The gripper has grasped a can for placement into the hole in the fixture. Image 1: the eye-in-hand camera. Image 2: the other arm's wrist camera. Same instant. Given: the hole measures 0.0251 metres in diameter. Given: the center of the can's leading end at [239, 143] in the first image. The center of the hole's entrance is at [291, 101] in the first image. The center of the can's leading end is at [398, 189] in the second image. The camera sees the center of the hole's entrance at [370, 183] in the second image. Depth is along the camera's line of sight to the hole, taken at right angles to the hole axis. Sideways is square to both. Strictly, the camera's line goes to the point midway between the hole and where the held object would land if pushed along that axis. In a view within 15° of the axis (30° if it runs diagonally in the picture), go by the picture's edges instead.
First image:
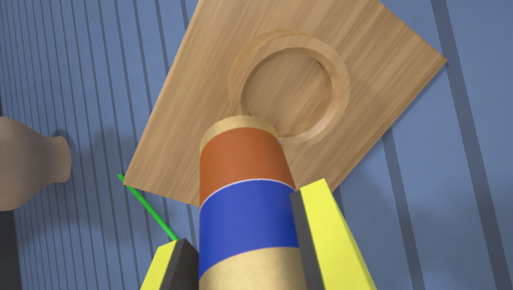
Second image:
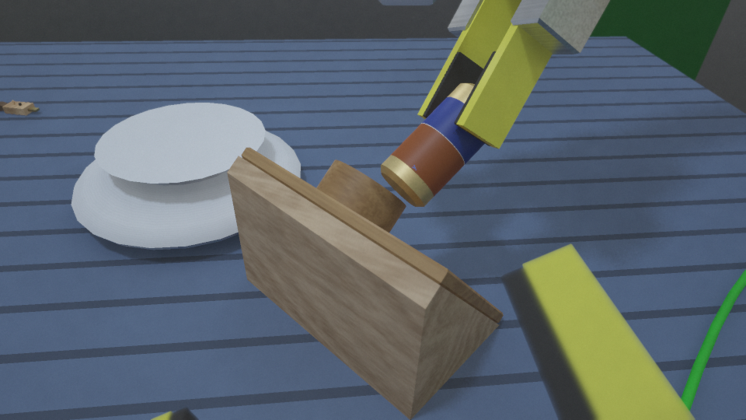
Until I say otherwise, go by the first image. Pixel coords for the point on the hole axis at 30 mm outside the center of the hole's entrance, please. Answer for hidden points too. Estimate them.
[336, 162]

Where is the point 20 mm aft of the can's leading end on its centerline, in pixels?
[248, 200]

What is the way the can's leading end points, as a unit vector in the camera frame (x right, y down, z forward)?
[-0.16, -0.67, 0.73]

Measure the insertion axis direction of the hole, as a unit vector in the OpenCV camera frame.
[-0.15, -0.51, 0.85]

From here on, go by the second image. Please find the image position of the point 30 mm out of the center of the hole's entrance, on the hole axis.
[410, 121]

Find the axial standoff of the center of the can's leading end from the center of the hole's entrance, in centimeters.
0.2

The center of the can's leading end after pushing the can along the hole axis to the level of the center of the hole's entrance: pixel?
[395, 194]

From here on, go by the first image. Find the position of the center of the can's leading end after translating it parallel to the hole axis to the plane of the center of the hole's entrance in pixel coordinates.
[238, 139]

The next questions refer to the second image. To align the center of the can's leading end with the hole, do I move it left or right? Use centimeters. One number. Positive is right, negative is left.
-1.0

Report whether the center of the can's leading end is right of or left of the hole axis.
Right

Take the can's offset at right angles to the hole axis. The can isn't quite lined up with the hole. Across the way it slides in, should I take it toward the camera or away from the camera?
away

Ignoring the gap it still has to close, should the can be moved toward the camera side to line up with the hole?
No

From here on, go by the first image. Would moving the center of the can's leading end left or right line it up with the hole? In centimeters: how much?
1.8 cm right

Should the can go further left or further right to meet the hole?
right
